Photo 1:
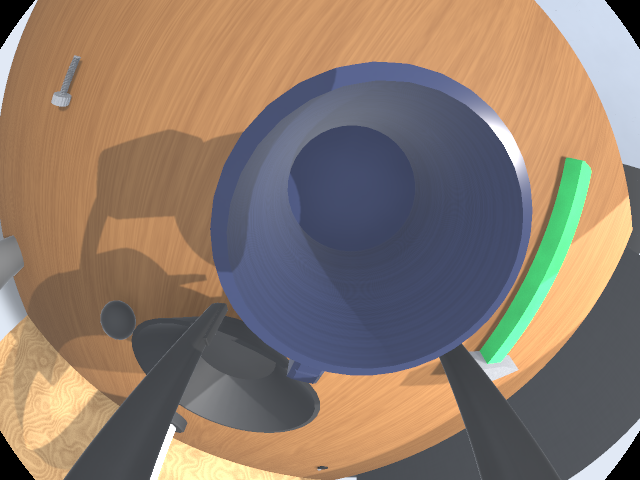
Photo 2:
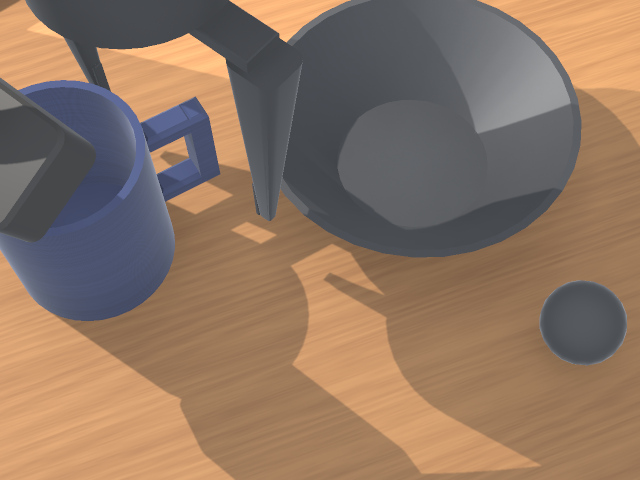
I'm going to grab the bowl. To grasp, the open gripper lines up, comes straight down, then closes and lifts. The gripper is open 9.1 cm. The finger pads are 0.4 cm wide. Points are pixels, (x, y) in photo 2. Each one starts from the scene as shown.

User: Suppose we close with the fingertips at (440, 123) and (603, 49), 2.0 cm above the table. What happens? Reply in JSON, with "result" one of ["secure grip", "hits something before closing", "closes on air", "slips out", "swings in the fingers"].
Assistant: {"result": "swings in the fingers"}

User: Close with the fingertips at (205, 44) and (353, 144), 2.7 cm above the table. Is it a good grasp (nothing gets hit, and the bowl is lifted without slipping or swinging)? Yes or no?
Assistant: No
